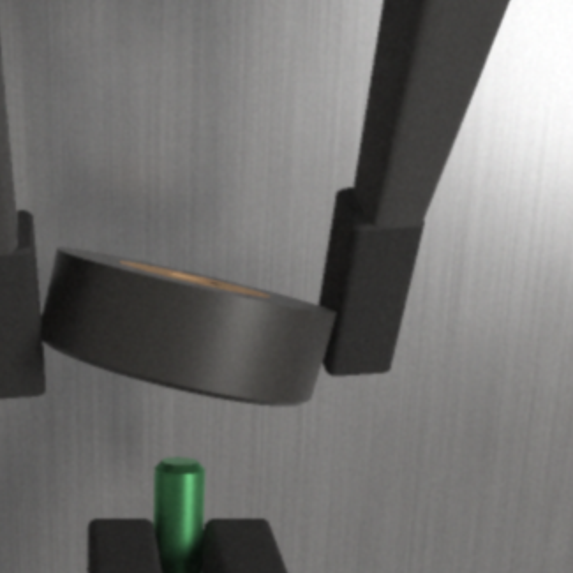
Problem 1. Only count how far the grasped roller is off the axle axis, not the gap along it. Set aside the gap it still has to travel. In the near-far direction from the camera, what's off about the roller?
It's too far from the camera.
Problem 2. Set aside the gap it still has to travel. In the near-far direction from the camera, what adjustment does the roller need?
Move it nearer the camera.
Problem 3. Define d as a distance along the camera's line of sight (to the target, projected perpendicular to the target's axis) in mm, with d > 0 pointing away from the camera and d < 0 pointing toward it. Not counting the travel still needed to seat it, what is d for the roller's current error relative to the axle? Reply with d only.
2.7
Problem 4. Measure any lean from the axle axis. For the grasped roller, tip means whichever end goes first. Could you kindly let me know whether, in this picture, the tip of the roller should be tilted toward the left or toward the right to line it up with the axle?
The tip should be tilted toward the right.
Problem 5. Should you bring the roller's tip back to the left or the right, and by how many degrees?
The right, 13°
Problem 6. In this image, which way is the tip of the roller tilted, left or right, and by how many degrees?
Left, 13 degrees
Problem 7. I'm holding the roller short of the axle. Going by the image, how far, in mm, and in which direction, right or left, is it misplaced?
1.3 mm, left
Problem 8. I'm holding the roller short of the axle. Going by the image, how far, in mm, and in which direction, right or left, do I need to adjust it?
1.3 mm, right
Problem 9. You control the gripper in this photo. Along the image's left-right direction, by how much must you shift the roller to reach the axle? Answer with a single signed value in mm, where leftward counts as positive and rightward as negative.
-1.3 mm
